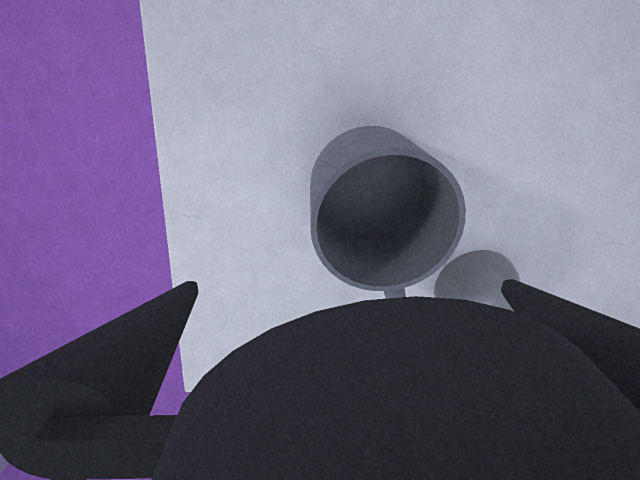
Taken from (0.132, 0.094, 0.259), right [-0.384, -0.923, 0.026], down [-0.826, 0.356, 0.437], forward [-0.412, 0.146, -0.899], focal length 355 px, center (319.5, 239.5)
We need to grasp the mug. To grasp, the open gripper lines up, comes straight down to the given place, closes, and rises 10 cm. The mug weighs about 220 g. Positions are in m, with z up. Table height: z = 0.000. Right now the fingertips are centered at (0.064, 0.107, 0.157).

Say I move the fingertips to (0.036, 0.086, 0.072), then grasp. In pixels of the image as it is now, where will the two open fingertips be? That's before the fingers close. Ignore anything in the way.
(297, 230) and (475, 230)

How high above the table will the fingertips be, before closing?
0.072 m

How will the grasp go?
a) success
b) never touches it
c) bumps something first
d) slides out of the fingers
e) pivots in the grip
a
